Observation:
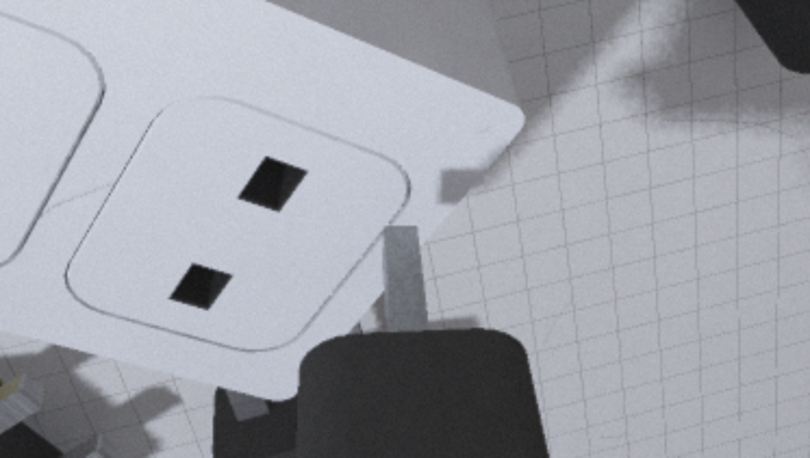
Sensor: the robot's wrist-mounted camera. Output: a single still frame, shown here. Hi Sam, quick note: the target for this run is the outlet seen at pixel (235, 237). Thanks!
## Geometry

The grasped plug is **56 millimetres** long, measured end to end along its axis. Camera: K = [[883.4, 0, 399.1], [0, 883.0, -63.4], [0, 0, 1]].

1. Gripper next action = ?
Roll the grasped plug 28.6° clockwise, as seen from its rear end. Shift the grasped plug 21 mm left and 2 mm towards the camera. Then guide it straight in.
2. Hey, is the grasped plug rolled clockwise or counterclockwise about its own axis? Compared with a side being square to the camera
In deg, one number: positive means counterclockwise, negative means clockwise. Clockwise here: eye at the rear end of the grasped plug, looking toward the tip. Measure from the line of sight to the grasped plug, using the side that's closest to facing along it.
-5.0
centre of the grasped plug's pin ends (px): (396, 299)
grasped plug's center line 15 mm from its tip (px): (405, 415)
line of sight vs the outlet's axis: 49.9°
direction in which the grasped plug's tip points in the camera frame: [-0.08, -0.52, 0.85]
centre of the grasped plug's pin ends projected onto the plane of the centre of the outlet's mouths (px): (391, 242)
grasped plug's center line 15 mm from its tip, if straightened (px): (405, 415)
